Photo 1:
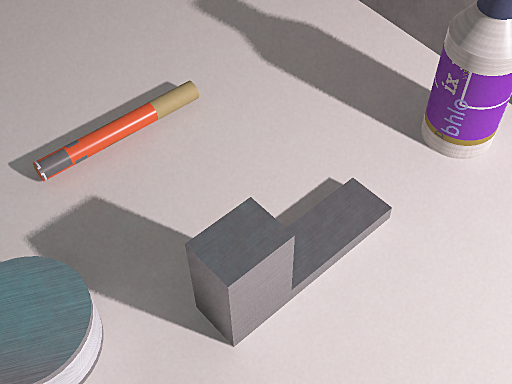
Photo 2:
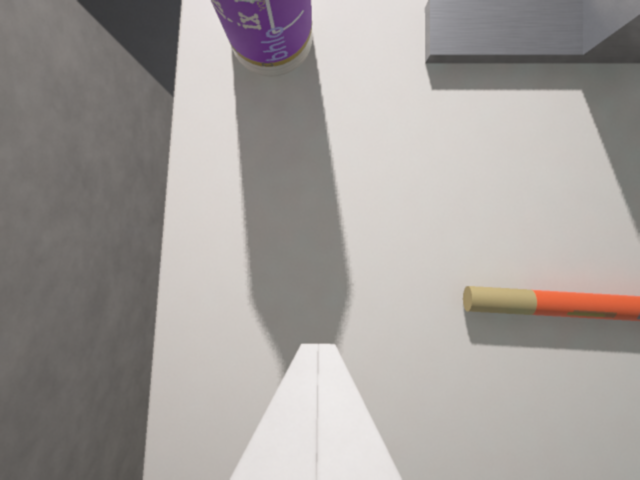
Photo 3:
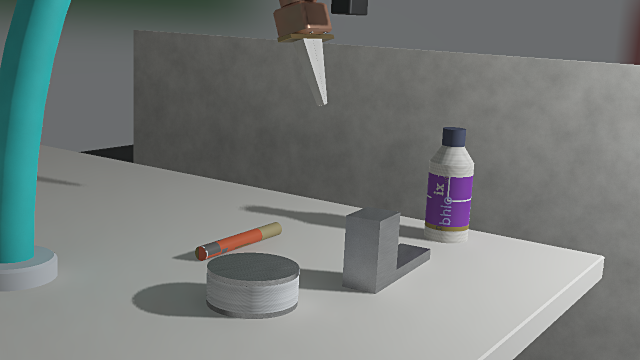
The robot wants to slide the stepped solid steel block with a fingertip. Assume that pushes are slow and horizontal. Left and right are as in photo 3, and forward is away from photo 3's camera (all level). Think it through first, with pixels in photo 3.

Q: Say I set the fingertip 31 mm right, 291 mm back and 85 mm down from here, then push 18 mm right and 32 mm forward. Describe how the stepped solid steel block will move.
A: Center of mass: [378, 252]
Path: [351, 229] to [368, 221]
The line of the push goes through the center of mass.
That leaves almost no lever to turn it.
Answer: It slides along with almost no turn.
